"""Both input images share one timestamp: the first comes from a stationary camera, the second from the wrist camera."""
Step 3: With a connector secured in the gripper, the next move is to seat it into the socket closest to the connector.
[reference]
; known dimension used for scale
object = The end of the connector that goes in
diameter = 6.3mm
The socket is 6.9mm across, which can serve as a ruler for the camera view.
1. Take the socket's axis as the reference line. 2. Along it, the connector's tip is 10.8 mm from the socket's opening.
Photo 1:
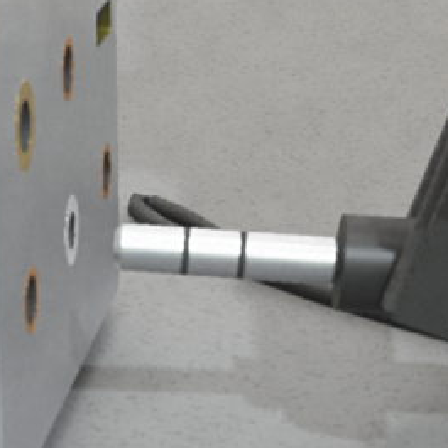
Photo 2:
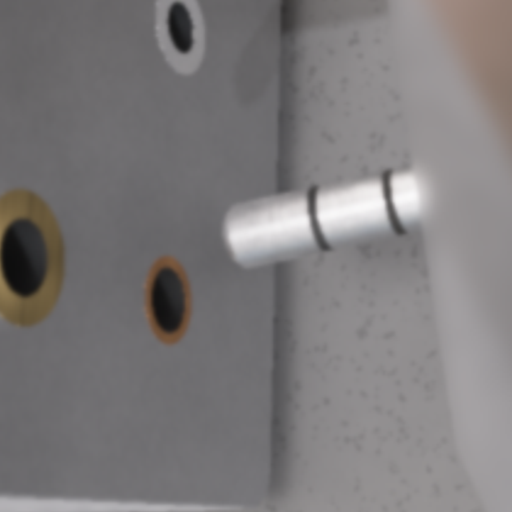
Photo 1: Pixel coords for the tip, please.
(114, 246)
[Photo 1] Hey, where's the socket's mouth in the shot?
(31, 300)
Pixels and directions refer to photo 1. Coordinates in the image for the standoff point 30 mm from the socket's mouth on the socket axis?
(253, 308)
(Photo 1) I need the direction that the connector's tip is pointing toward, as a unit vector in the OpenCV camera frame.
[-0.99, -0.08, 0.09]
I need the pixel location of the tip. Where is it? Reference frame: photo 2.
(232, 238)
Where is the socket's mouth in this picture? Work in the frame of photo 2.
(168, 300)
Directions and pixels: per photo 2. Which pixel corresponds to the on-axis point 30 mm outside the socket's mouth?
(440, 277)
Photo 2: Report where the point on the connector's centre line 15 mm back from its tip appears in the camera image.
(377, 205)
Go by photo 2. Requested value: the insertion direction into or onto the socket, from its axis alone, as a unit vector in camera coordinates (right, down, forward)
[-0.95, 0.11, 0.30]
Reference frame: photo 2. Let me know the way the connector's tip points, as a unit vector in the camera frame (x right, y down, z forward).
[-0.96, 0.22, 0.17]
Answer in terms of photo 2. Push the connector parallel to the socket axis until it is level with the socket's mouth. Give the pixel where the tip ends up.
(135, 247)
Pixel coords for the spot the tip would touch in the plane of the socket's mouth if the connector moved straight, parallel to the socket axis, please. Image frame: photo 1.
(35, 244)
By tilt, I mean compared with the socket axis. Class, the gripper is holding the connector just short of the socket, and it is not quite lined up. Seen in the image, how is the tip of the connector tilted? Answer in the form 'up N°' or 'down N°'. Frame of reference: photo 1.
up 2°
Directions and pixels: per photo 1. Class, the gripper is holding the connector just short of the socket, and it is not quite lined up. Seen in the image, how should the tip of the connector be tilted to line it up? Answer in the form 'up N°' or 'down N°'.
down 2°
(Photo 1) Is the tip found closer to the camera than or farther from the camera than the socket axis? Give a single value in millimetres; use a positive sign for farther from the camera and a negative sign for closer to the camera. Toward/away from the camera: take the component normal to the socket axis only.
1.7
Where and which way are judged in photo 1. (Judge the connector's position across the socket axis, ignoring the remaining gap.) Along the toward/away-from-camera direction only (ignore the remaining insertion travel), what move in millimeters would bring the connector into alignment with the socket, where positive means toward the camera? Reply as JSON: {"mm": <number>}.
{"mm": 1.7}
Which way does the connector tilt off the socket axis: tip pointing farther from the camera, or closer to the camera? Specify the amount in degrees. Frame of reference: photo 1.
Closer, 10 degrees
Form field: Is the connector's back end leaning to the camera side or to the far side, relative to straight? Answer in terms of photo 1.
The back end leans 10° to the far side.
